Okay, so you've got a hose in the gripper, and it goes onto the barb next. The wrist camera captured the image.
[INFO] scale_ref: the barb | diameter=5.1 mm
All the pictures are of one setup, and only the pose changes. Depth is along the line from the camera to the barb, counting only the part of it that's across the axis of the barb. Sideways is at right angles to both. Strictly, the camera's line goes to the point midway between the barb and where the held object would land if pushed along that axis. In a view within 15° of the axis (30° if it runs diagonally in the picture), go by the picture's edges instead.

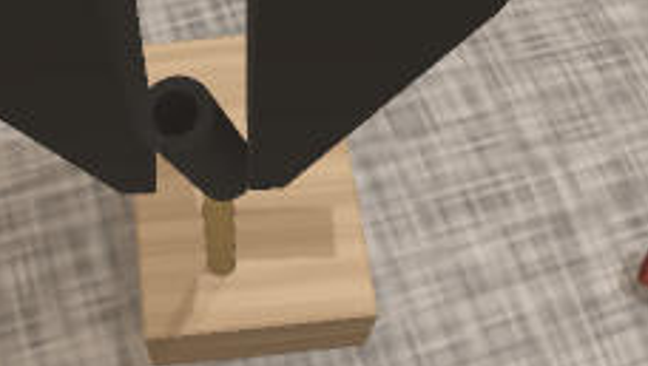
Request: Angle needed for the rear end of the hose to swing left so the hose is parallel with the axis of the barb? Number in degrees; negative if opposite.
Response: -12
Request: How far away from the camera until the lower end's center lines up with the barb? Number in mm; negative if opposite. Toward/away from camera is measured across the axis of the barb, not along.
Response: 0
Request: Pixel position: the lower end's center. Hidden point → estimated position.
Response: (225, 169)
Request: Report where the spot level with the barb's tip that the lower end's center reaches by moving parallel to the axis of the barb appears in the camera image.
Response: (226, 191)

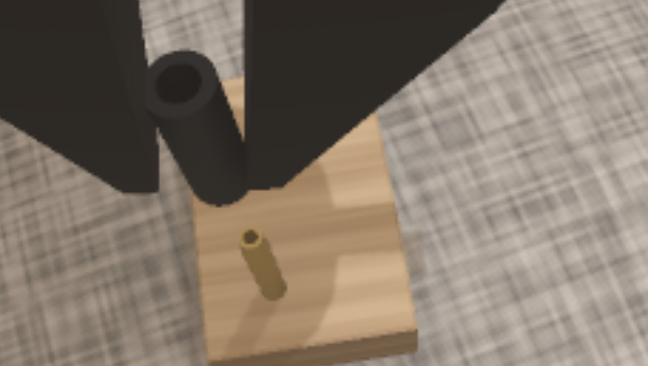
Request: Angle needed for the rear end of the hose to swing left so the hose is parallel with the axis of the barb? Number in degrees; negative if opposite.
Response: 0
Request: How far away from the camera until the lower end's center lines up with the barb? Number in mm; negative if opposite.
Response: 0
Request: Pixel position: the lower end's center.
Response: (222, 177)
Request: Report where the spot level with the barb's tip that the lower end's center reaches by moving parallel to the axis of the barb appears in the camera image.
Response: (250, 237)

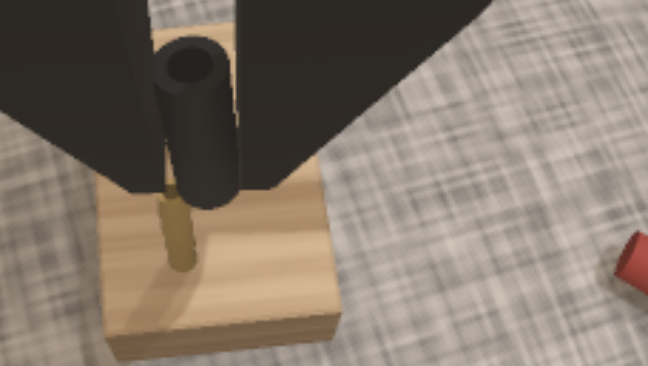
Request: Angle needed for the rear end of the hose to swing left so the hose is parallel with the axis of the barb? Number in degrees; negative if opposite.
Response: -2
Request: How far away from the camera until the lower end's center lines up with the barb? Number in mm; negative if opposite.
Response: 1
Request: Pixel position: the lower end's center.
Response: (209, 182)
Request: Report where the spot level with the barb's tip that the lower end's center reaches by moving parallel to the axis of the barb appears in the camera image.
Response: (209, 192)

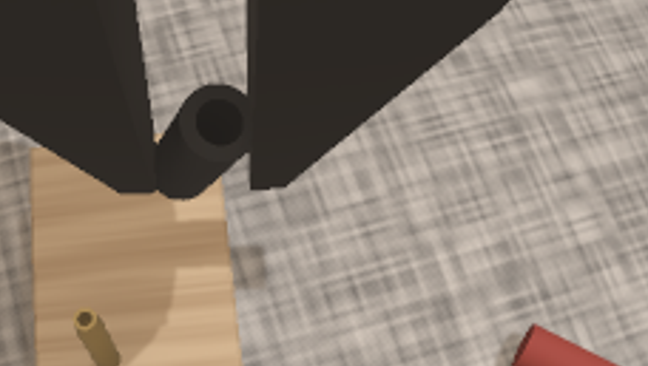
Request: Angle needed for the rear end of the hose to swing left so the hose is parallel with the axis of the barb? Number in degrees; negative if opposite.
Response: 8
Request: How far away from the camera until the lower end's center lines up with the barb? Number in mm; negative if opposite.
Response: -7
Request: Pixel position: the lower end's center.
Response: (180, 168)
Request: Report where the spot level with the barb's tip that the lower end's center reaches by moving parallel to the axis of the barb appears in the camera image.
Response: (190, 243)

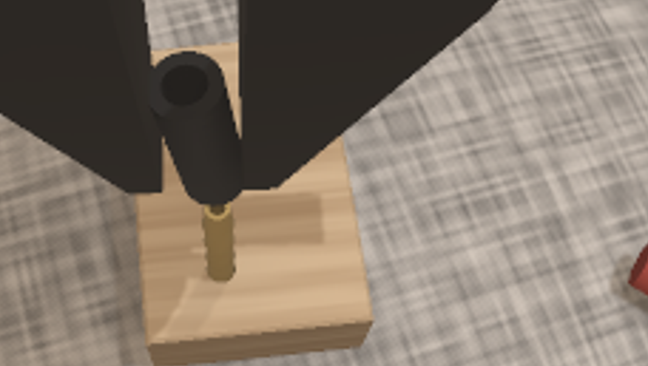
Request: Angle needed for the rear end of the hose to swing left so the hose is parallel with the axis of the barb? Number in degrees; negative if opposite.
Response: -6
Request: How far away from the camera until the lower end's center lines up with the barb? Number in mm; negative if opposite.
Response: 0
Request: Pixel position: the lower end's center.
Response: (215, 176)
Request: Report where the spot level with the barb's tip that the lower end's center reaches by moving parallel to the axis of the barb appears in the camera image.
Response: (217, 207)

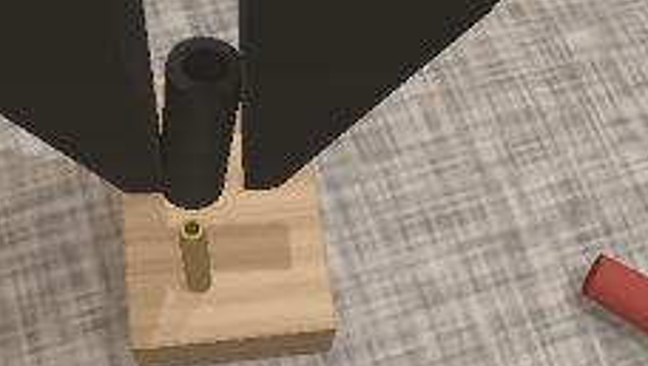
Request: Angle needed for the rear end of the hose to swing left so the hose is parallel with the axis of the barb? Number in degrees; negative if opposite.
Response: 7
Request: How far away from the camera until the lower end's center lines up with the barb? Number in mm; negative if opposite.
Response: 4
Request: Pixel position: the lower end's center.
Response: (191, 182)
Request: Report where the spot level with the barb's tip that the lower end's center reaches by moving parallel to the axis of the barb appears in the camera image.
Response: (199, 251)
